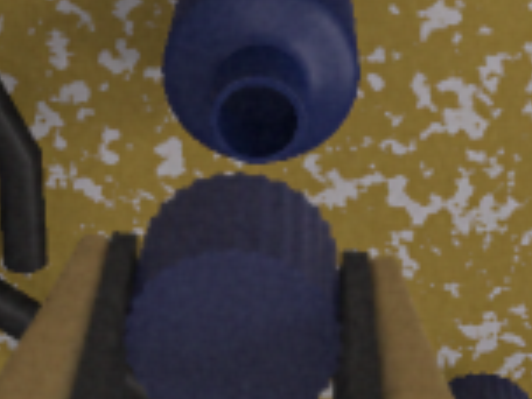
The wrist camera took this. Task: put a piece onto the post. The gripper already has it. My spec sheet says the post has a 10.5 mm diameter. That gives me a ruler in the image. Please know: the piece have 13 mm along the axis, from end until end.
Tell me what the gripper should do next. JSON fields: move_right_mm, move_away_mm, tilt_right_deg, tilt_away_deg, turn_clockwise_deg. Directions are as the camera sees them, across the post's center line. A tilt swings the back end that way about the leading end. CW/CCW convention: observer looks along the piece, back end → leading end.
{"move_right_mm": 0.8, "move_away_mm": -0.2, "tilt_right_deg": 0, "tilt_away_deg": 0, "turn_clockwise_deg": 0}

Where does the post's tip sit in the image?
(257,121)

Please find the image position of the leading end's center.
(239,259)

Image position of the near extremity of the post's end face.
(260,77)

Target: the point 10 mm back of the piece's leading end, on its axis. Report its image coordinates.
(234,323)

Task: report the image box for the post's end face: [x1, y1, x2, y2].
[208, 76, 306, 165]

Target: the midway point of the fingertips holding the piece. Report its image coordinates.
(236,290)

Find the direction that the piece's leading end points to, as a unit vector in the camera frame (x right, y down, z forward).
[0.04, -0.40, 0.92]

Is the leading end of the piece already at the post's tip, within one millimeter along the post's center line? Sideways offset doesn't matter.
no

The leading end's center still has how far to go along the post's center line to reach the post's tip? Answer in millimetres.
28.2 mm

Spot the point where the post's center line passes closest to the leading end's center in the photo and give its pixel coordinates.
(248,258)

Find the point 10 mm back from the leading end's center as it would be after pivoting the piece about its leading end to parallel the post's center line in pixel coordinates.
(234,323)

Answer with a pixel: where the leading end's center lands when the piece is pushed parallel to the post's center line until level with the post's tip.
(250,122)
